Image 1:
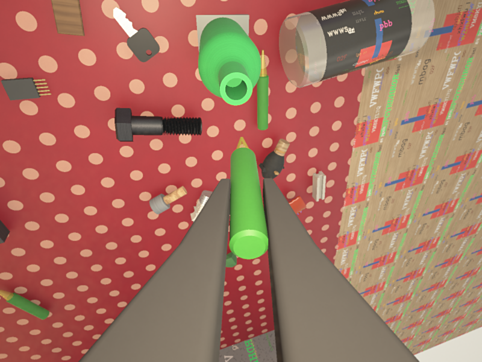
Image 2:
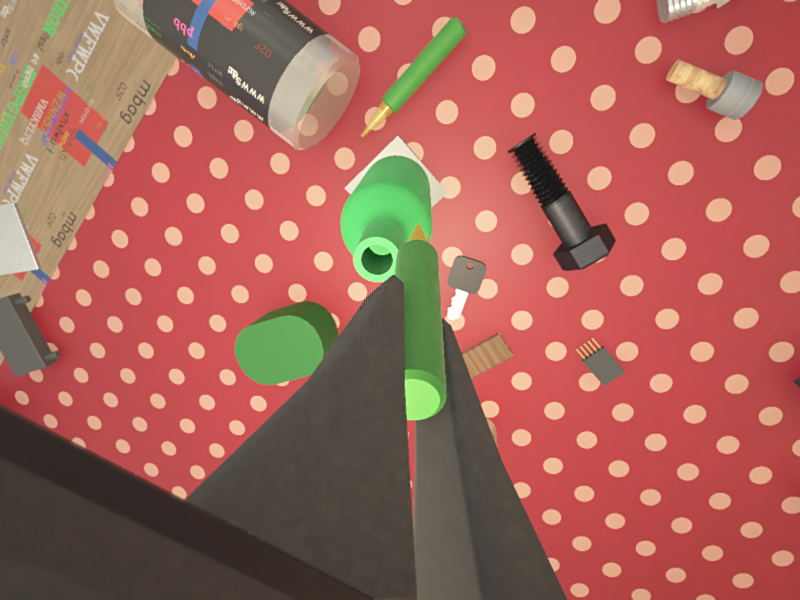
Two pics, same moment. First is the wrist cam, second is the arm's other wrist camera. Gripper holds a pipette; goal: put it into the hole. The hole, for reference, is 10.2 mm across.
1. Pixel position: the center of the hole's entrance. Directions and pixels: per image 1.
(236, 89)
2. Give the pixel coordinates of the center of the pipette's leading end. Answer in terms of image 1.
(241, 138)
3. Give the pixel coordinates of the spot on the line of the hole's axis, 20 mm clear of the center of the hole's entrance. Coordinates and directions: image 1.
(240, 105)
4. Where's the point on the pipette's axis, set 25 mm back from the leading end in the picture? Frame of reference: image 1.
(243, 163)
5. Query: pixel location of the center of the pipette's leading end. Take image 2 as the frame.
(418, 226)
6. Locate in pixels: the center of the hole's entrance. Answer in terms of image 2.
(376, 260)
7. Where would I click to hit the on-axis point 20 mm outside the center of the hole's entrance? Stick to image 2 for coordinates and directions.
(370, 284)
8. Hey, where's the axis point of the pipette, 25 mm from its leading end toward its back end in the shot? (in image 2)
(417, 266)
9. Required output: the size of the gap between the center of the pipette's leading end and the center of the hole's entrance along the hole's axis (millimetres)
11.6
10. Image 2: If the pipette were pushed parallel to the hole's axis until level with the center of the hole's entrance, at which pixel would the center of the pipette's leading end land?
(418, 216)
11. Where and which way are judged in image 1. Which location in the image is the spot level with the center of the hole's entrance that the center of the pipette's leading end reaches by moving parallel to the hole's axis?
(239, 127)
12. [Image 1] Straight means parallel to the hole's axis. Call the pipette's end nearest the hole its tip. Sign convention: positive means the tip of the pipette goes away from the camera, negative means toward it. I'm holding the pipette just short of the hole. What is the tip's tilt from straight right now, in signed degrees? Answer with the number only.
5
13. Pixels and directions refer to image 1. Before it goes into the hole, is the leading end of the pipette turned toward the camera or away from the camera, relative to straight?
away
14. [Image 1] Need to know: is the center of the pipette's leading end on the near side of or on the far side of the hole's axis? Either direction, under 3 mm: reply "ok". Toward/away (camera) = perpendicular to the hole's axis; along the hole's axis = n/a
Far side
